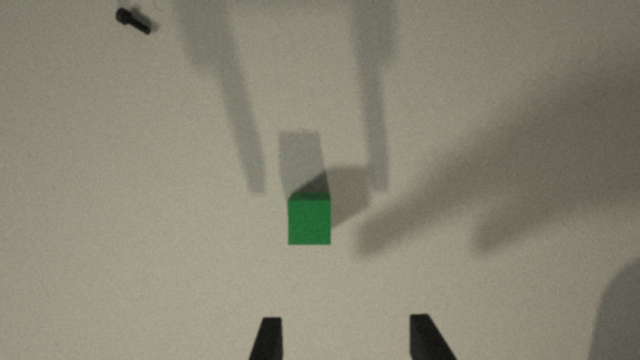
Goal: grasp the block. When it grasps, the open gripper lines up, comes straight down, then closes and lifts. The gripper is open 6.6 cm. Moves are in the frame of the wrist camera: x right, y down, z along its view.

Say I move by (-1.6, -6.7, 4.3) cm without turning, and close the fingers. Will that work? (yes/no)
yes

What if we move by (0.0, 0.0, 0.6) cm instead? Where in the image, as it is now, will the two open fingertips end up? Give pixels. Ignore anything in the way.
(284, 329) and (405, 327)

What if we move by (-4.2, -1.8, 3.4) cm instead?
(224, 280) and (327, 278)

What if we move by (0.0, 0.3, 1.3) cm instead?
(285, 329) and (401, 326)
